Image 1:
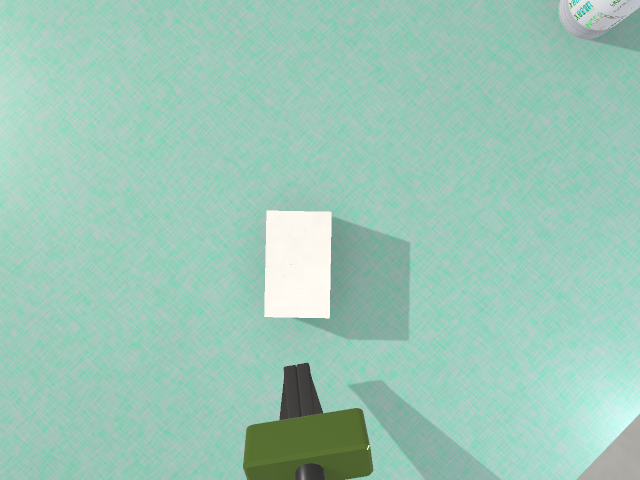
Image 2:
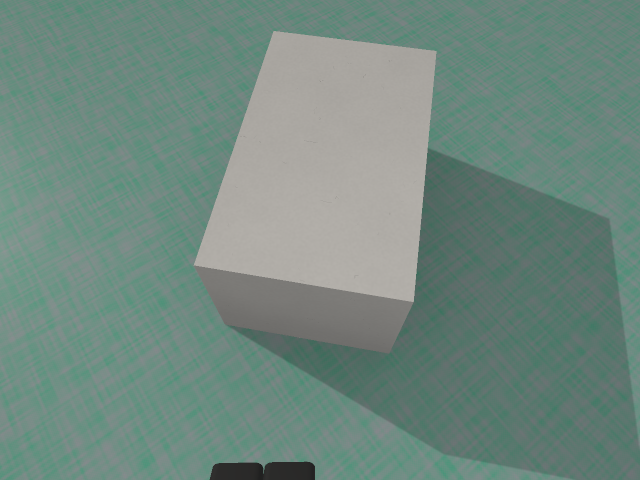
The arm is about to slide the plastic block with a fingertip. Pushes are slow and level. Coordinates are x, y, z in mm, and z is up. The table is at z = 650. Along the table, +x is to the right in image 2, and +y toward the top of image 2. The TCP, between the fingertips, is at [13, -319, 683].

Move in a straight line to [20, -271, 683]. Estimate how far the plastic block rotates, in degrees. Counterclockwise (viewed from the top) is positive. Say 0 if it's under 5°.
0
